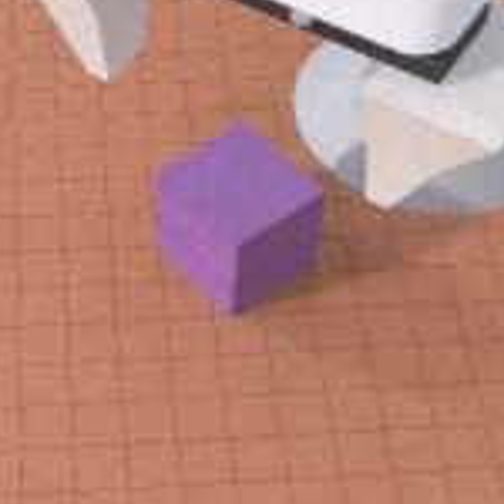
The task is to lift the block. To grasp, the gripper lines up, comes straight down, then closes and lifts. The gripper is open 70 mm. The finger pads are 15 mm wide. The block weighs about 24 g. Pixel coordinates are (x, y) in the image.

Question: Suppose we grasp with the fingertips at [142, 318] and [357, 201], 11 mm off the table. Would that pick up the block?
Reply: Yes
